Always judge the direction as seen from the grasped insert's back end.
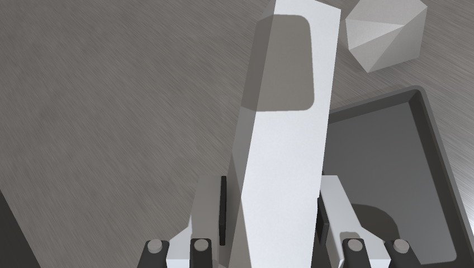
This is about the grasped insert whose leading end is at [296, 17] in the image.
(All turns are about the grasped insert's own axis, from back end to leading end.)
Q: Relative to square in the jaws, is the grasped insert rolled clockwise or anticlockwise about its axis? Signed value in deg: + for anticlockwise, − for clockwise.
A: -15.4

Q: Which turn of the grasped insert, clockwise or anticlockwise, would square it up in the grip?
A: anticlockwise

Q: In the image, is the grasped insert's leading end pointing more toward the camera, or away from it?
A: away
